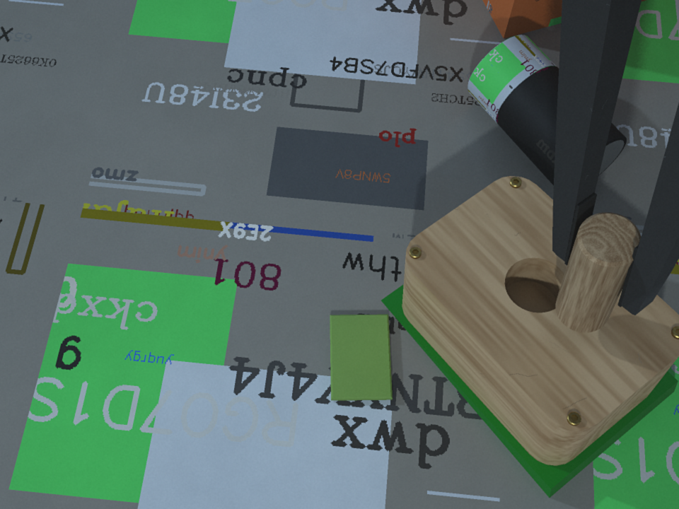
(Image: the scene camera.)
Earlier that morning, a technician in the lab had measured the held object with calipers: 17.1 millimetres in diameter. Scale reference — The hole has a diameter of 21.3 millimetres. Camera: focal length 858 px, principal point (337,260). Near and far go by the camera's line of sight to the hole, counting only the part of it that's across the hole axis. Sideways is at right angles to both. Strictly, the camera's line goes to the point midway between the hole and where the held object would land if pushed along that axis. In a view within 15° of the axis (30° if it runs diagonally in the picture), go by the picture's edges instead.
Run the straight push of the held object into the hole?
Not yet. Swing the held object's rear end 2 degrees right and 4 degrees to the far side, pivoting on its tip. Move the held object 16.6 mm left and 7.3 mm to the far side. Then slide it straight in.
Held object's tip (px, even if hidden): (582,309)
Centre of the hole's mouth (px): (536,284)
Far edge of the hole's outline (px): (546,260)
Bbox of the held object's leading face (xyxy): [558, 288, 606, 331]
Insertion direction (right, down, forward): [0.03, 0.50, 0.87]
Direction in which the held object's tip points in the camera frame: [0.10, 0.45, 0.89]
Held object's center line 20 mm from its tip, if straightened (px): (596,279)
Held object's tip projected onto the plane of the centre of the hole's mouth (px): (576,321)
